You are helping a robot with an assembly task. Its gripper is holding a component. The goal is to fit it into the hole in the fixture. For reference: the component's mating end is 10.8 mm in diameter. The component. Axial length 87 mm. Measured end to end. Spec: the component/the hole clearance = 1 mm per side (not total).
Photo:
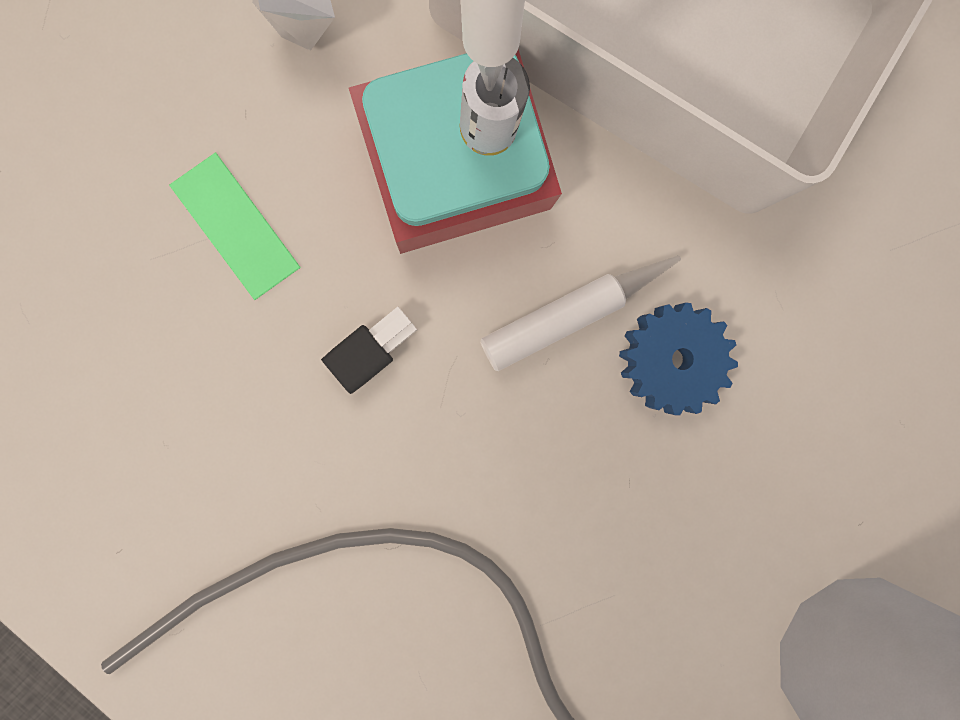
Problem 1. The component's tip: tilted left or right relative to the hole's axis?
Right
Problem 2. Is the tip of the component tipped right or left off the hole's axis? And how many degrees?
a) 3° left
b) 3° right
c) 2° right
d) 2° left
b
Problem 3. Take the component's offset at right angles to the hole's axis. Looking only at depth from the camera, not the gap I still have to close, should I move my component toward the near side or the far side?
Toward the far side.
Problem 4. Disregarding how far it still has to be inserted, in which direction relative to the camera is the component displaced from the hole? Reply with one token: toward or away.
toward
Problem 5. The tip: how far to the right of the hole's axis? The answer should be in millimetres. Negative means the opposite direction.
-2
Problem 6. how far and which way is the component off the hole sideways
2 mm left
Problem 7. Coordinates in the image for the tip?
(489, 87)
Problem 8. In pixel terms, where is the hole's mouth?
(496, 86)
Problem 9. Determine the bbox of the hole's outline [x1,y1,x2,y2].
[475, 65, 517, 106]
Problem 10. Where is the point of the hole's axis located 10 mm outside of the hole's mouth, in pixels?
(499, 71)
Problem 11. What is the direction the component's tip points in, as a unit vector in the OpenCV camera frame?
[0.00, 0.00, 1.00]
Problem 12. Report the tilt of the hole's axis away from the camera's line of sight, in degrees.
24°
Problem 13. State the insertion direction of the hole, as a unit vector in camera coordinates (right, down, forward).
[-0.06, -0.01, 1.00]
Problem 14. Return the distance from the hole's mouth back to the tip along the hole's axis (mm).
0 mm
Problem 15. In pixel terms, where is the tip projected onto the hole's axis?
(496, 85)
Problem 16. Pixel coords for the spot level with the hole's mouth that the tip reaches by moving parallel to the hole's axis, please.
(489, 87)
